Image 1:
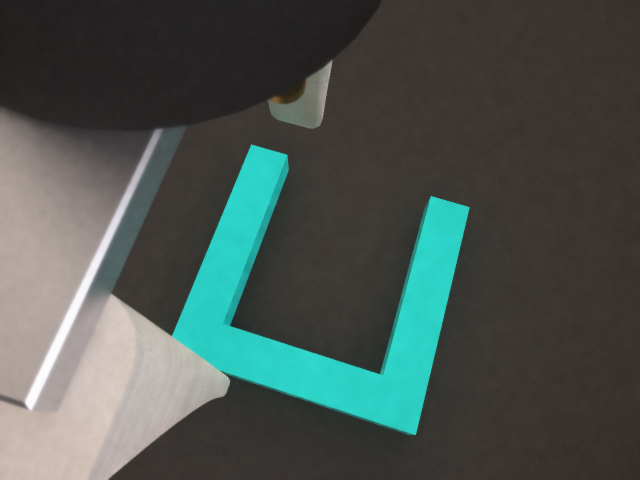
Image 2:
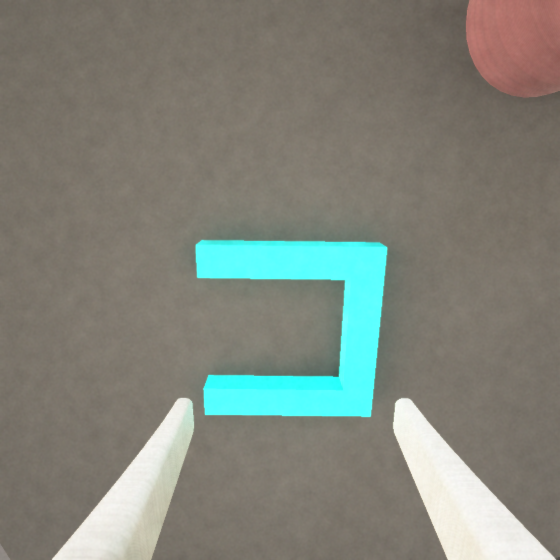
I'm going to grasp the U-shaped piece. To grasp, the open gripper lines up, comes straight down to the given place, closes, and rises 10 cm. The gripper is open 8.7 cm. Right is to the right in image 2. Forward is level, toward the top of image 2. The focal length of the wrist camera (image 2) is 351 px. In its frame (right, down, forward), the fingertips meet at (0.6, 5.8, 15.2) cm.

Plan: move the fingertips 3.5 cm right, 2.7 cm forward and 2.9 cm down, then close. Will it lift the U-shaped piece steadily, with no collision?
Yes

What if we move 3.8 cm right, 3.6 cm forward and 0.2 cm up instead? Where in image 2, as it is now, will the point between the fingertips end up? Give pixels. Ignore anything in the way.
(389, 340)

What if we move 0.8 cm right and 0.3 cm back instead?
(310, 419)

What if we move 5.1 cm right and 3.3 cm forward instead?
(420, 344)

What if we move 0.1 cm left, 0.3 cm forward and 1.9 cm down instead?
(289, 383)
